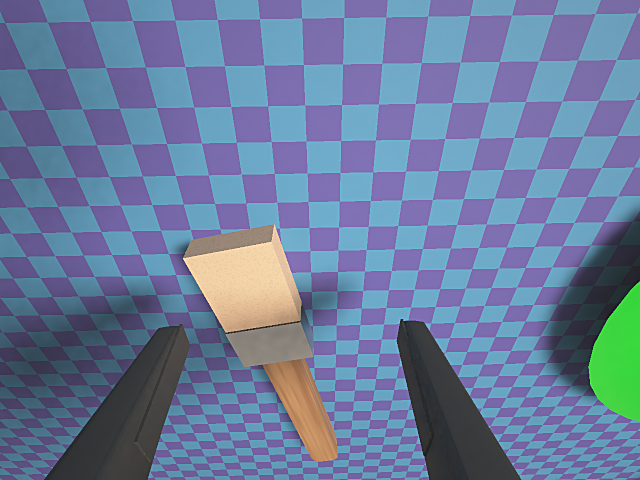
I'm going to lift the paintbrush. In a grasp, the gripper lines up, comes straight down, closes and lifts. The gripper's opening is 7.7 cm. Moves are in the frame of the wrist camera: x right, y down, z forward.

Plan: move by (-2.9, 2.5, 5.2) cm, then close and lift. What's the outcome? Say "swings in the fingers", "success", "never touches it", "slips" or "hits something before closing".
success

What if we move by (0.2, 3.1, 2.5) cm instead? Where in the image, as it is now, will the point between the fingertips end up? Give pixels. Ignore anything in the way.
(301, 389)

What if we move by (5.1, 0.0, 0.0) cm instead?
(432, 332)

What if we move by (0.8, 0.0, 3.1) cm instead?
(316, 314)

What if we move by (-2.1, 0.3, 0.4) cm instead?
(237, 338)

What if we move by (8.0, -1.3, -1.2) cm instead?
(532, 303)

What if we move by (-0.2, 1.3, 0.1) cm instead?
(288, 368)
